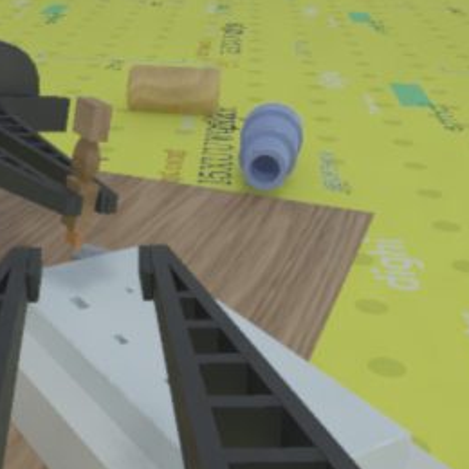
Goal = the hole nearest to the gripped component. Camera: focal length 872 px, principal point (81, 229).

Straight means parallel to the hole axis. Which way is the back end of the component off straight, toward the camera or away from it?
Away from the camera, by 5.0°.

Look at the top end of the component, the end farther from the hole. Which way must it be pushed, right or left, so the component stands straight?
Left

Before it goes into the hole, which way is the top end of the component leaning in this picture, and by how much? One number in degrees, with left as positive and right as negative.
-8.3°

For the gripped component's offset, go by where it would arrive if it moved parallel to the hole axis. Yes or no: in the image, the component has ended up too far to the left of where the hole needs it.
Yes

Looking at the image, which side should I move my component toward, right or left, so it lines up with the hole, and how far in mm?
Right, 1.6 mm
